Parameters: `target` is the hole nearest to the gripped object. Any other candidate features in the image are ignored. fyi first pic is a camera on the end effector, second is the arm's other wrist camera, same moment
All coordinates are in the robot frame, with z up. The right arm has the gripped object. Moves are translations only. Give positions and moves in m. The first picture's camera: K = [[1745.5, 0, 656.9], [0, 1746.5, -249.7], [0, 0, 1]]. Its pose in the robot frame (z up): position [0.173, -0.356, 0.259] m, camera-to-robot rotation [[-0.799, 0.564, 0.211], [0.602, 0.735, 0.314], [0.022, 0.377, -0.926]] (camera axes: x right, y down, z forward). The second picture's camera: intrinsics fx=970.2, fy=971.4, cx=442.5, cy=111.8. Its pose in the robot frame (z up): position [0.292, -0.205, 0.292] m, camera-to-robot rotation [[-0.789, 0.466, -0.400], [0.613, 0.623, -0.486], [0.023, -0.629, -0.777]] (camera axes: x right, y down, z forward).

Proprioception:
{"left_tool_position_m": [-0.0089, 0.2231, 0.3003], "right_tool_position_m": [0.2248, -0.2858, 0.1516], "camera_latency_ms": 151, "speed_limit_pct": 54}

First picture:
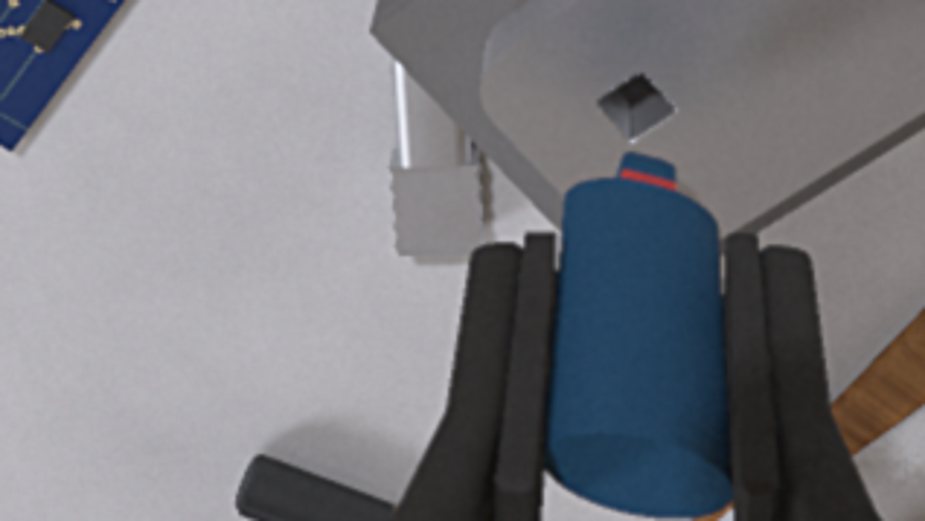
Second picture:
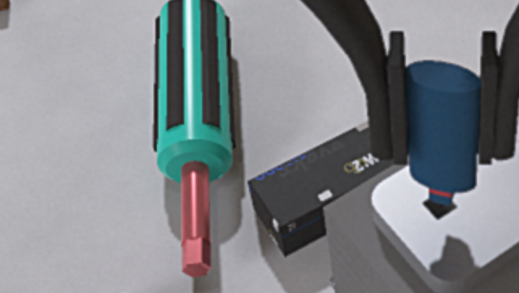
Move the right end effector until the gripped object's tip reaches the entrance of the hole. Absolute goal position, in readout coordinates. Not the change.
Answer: [0.2238, -0.2878, 0.1459]
